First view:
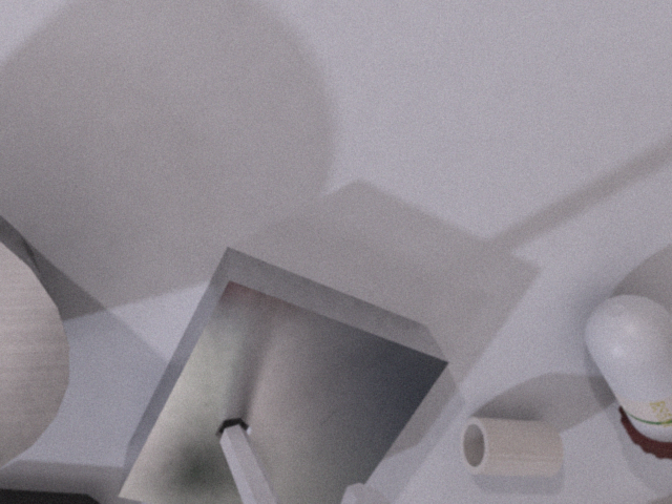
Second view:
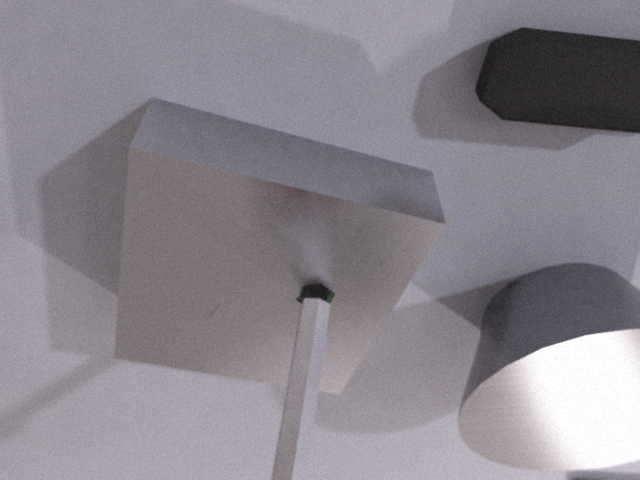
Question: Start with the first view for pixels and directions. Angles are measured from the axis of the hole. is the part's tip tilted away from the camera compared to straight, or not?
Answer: yes

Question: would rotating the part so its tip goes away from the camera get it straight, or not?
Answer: no

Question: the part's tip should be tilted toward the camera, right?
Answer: yes

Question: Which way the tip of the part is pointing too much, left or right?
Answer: It points too much to the left.
